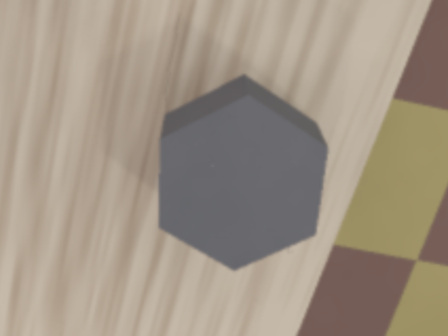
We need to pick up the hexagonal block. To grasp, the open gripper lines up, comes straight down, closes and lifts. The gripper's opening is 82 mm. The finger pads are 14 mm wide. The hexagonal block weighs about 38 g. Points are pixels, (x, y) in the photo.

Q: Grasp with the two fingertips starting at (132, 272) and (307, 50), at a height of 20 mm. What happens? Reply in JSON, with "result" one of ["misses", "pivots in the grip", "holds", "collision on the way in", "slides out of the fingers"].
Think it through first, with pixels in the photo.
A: Way in: clear.
The fingers overlap it by 3 mm from their tips.
Width at the pads: 46 mm
Once gripped, the pads press on it head-on.
Weight: about 38 g
Center of mass: (239, 174), 9 mm horizontally from the middle of where it's gripped
The pads can hold that.
Answer: {"result": "holds"}
